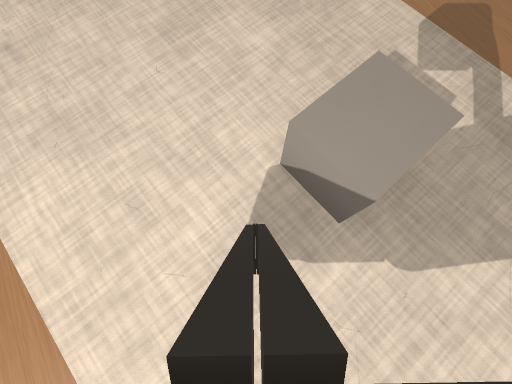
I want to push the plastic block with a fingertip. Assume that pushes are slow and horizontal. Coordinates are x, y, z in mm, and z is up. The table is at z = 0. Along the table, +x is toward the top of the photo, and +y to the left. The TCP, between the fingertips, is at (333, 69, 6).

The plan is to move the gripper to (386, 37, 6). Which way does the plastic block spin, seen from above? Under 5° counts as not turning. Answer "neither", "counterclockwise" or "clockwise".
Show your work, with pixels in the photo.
The push goes from (255, 236) to (302, 159).
In the photo, it goes mostly up.
The center of mass is at (357, 143). Projected to the push's height, it's at (346, 157).
The push's line passes left of the center of mass.
Pushing up, left of the center of mass, turns it clockwise.
Answer: clockwise
